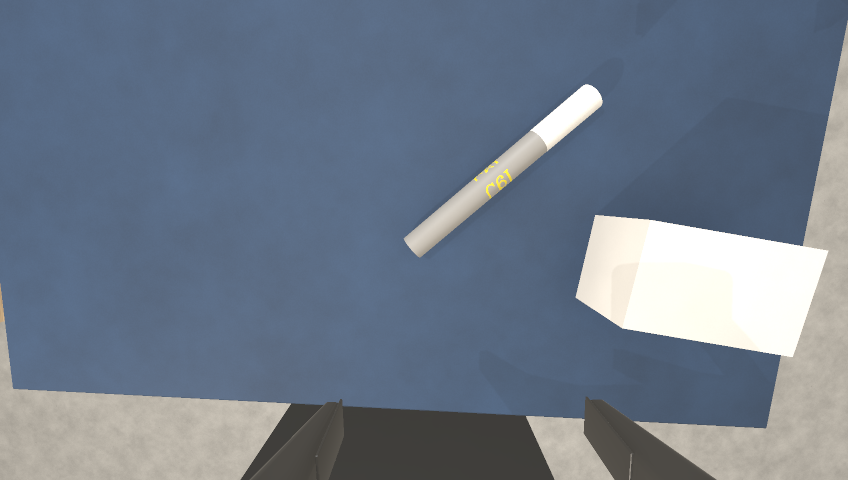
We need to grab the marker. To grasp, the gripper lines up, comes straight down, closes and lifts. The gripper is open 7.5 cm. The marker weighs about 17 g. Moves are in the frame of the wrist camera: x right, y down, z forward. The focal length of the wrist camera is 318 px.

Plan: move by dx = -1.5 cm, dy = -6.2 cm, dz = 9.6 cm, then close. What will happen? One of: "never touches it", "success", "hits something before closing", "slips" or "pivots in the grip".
slips
